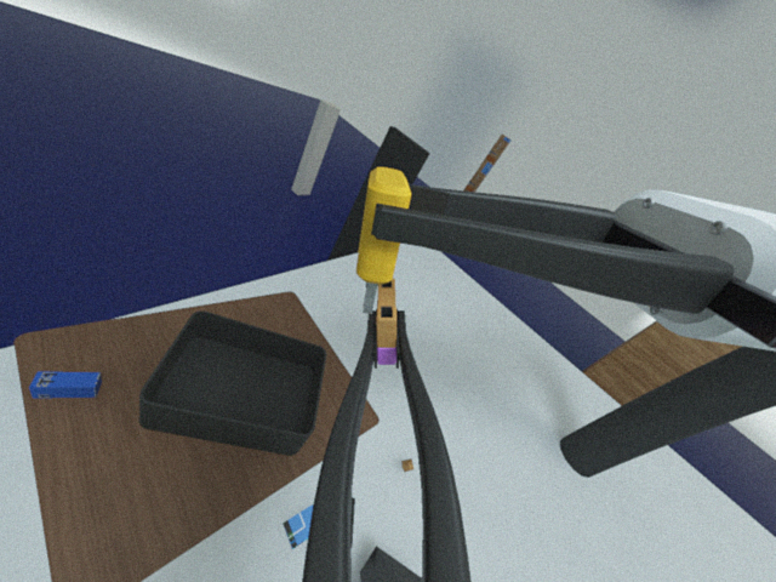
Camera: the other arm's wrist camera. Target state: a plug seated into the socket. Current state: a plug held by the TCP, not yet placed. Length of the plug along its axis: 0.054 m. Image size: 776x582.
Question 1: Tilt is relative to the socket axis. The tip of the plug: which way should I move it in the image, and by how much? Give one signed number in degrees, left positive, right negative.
-11°
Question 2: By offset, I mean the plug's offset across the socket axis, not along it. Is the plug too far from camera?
No
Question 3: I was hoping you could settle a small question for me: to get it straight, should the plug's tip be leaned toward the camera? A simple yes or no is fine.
No
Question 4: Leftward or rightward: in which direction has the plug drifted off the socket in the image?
Leftward
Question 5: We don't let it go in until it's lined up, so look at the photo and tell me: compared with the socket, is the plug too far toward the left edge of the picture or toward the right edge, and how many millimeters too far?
Toward the left edge, 9 mm
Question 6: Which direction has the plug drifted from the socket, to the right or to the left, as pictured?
It has drifted to the left.
